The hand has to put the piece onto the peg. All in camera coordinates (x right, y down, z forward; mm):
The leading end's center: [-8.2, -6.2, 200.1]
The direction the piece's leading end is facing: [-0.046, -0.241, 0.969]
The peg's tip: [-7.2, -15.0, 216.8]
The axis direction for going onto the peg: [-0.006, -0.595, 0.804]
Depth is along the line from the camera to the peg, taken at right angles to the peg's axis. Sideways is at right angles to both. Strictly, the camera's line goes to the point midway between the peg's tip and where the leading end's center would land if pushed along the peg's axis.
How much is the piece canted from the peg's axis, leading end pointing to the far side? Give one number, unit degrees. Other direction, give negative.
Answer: 23

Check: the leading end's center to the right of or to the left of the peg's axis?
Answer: Left

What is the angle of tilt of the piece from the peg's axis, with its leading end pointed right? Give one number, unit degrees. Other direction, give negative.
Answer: -1

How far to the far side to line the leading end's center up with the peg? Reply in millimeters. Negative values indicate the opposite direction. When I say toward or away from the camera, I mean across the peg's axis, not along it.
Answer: 2.8
